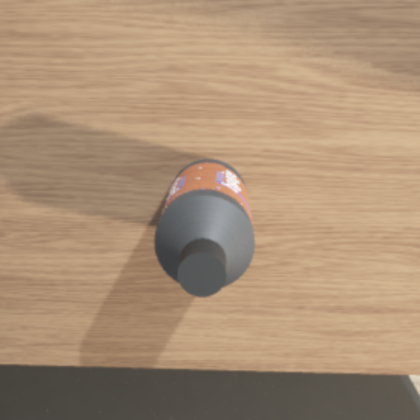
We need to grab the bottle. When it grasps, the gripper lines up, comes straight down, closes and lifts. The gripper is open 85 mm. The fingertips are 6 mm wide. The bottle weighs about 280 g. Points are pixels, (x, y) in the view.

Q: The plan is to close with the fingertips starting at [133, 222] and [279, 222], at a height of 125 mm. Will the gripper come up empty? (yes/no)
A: yes
